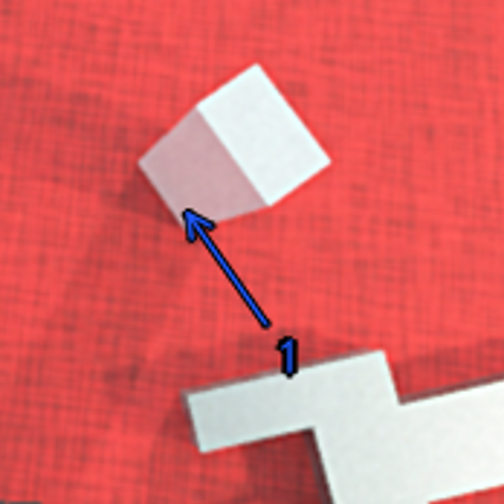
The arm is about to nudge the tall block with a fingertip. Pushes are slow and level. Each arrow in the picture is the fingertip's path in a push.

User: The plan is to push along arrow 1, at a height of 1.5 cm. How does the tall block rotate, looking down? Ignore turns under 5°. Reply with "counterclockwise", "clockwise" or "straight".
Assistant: clockwise
